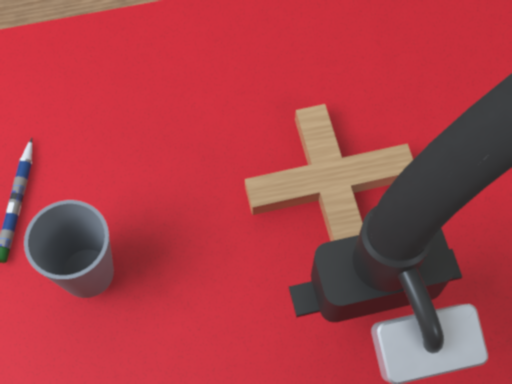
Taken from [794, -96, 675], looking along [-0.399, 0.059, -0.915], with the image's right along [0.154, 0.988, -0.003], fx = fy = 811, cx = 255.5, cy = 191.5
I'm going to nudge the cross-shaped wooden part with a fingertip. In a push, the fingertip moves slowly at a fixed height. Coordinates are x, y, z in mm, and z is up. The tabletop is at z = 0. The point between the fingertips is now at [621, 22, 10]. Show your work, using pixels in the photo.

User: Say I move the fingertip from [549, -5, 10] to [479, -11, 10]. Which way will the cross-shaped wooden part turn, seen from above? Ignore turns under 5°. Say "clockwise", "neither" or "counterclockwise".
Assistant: Center of mass: [330, 179]
Path: [317, 230] to [297, 160]
Looking along the push, its line passes 24 mm left of the center of mass.
Pushing on the left turns it clockwise.
Answer: clockwise
